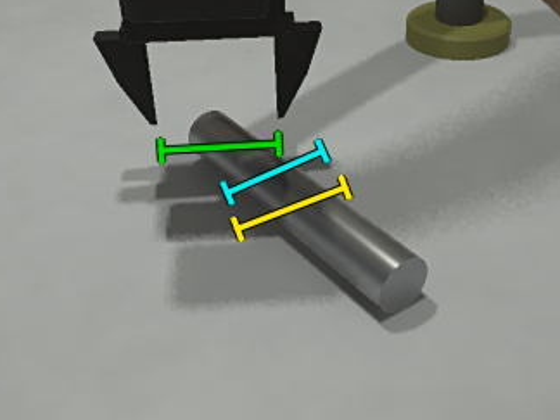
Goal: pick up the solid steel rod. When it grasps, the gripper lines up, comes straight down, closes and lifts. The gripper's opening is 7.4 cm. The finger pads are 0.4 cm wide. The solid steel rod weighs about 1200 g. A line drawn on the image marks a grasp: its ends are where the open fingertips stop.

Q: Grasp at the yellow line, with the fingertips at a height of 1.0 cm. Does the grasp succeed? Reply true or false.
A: true
